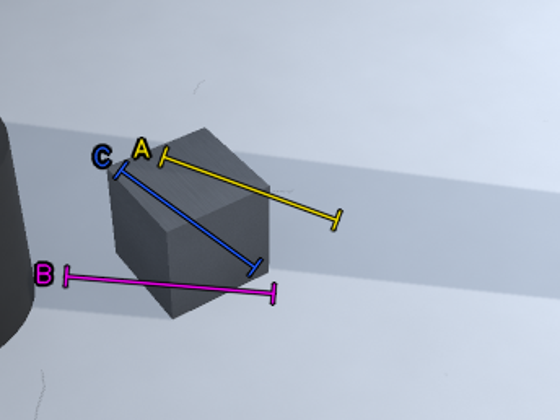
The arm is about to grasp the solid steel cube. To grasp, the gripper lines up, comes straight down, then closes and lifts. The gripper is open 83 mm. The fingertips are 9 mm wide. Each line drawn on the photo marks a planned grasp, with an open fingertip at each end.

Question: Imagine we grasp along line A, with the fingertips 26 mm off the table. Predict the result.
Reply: It slips out as the fingers close.
